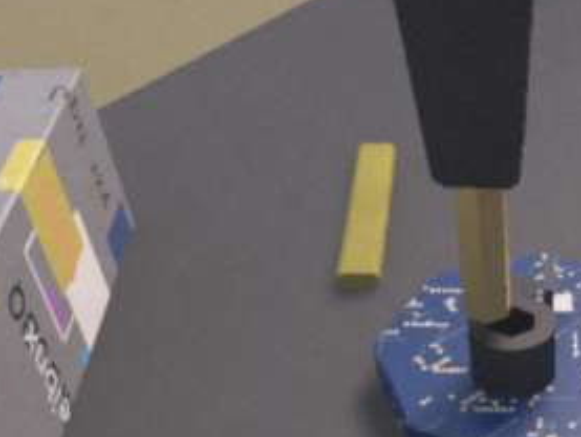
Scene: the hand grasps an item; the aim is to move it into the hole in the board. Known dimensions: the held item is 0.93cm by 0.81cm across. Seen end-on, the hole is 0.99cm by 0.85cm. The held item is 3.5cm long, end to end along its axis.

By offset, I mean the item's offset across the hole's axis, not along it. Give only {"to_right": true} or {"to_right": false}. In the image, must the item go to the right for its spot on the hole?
{"to_right": true}
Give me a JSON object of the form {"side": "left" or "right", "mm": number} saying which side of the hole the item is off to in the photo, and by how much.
{"side": "left", "mm": 4.4}
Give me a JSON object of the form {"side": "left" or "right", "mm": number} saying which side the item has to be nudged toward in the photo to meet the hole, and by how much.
{"side": "right", "mm": 4.4}
